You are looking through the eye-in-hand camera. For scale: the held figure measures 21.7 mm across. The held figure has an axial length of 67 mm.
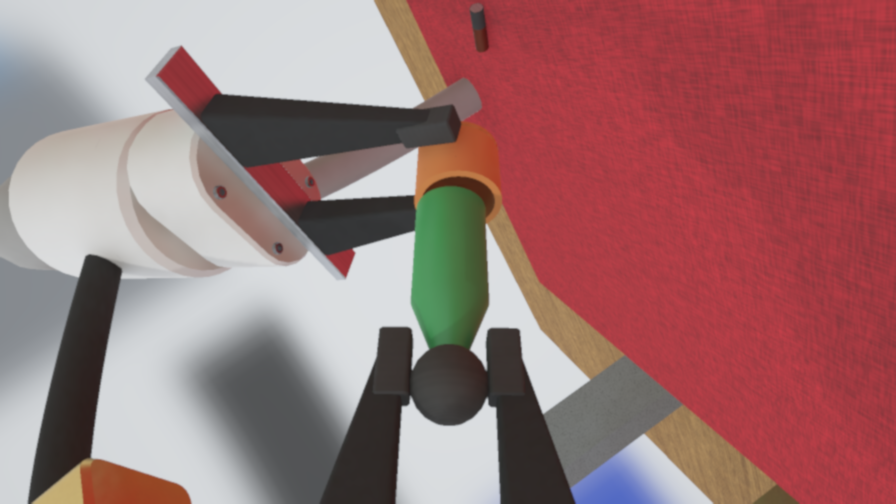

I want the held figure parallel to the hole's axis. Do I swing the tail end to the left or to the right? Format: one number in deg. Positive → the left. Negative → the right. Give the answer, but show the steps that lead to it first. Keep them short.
Leading end at (450, 209)
50 mm back along its center line: (449, 355)
If it were straight, that would be at (449, 355)
The difference has a component of 0.1 px to the left
At about 3.93 px/mm, that's 0.1 / 3.93 = 0.0 mm
Its tail end leans asin(0.0 / 50) = 0° that way
=> 0
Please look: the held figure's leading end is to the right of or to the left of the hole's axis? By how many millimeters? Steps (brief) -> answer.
Leading end at (450, 209), hole at (458, 203)
Gap along the axis ≈ 0.6 mm
Pushed straight in, it lands at (450, 208)
Its miss has a component of 7.2 px to the left
Scale that way ≈ 3.18 px/mm
Offset = 7.2 / 3.18 = 2.3 mm
=> left, 2.3 mm
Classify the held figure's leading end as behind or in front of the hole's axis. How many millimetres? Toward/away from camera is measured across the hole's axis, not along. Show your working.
Leading end at (450, 209), hole at (458, 203)
Gap along the axis ≈ 0.6 mm
Pushed straight in, it lands at (450, 208)
Its miss has a component of 5.2 px away from the viewer
Scale that way ≈ 2.18 px/mm
Offset = 5.2 / 2.18 = 2.4 mm
=> behind, 2.4 mm
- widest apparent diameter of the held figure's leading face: 65 px
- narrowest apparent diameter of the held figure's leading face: 44 px
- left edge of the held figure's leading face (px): (418, 209)
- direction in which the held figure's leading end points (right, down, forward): [0.01, -0.80, 0.60]
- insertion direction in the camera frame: [0.01, -0.79, 0.61]
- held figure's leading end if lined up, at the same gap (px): (458, 204)
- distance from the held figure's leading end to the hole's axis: 3.3 mm
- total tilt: 0 deg
